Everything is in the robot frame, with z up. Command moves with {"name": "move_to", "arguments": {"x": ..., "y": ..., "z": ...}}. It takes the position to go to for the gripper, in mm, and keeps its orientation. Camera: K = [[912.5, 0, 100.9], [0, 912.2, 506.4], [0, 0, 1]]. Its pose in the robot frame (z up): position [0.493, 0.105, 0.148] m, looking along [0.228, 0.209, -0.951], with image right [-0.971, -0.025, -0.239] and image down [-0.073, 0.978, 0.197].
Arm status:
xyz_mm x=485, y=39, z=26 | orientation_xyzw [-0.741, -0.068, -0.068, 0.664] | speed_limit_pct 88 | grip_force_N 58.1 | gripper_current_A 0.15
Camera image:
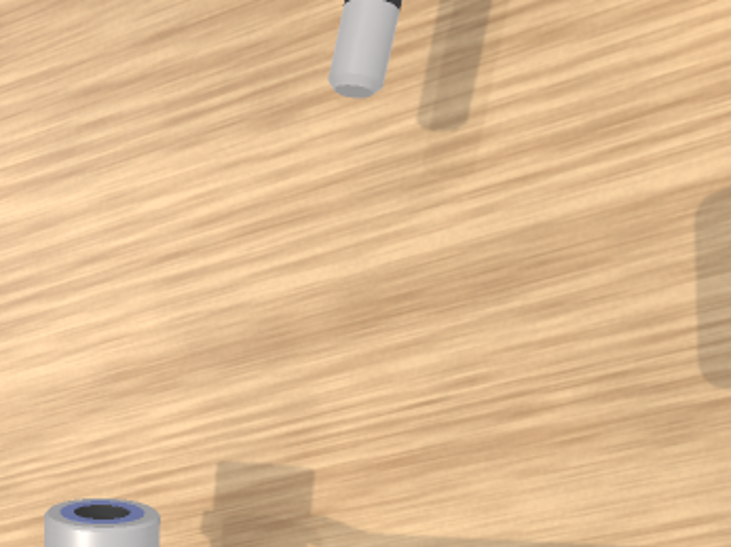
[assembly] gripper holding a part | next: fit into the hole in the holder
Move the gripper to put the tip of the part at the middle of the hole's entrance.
{"name": "move_to", "arguments": {"x": 511, "y": 89, "z": 38}}

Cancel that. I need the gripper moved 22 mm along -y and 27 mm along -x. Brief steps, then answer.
Now at x=485, y=39, z=26
Move by x=-27, y=-22, z=0
x: 485 - 27 = 458
y: 39 - 22 = 17
z: 26 + 0 = 26
Answer: {"name": "move_to", "arguments": {"x": 458, "y": 17, "z": 26}}
